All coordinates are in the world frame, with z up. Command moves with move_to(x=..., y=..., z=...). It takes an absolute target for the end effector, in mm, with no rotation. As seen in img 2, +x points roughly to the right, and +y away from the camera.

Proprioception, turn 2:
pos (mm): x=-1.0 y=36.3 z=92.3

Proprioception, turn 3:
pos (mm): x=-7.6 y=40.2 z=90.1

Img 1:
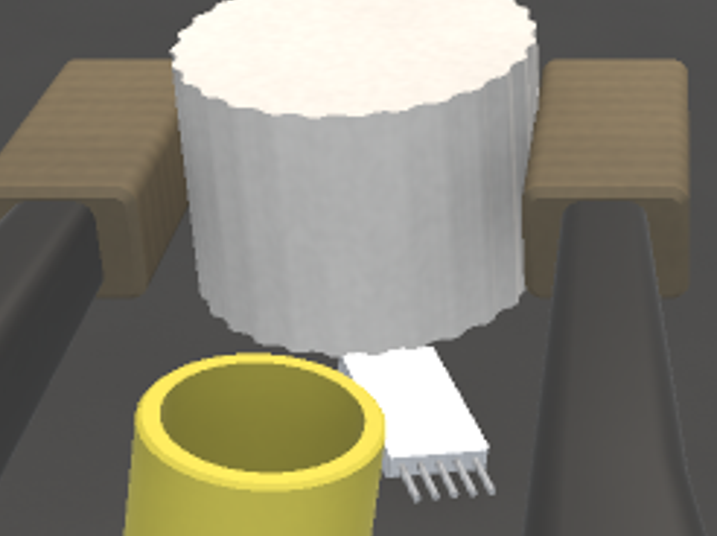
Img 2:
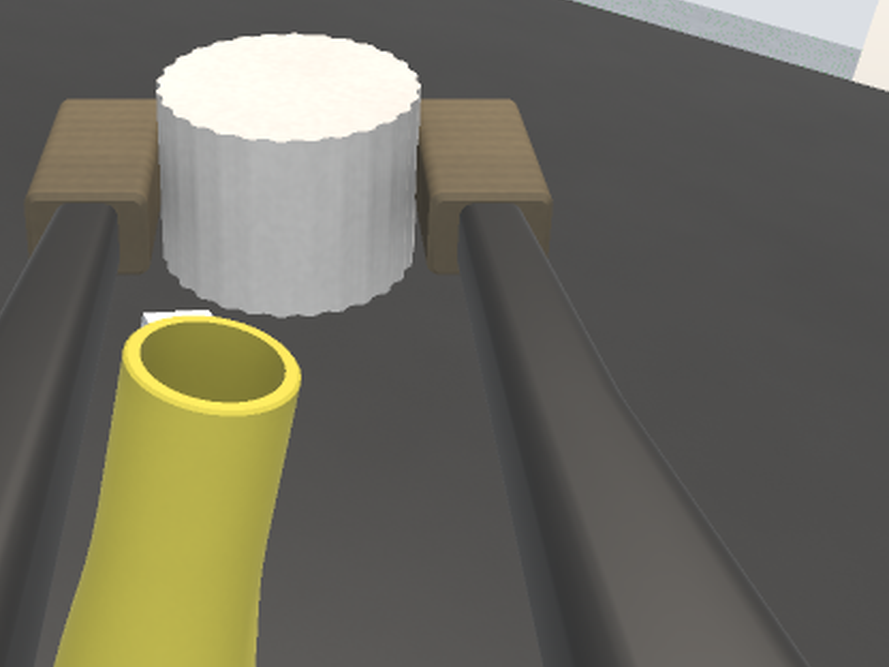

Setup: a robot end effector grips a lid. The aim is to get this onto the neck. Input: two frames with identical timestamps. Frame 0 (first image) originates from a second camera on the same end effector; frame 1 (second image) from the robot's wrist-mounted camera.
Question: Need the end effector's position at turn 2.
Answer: x=-1.0 y=36.3 z=92.3

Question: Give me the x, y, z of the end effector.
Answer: x=-7.6 y=40.2 z=90.1

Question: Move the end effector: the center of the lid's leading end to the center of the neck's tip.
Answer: move_to(x=-12.1, y=34.1, z=80.8)
